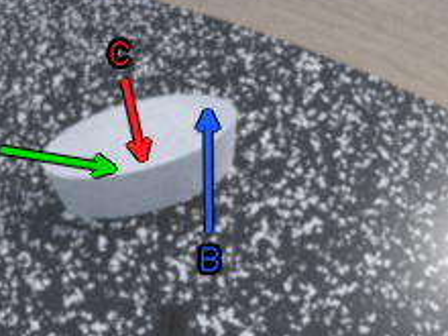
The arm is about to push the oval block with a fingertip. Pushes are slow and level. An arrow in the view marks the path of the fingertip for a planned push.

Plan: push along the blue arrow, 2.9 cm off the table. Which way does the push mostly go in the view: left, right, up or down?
up

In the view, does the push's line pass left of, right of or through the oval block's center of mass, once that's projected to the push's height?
Right of it

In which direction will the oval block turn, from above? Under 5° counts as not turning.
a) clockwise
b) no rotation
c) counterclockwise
c
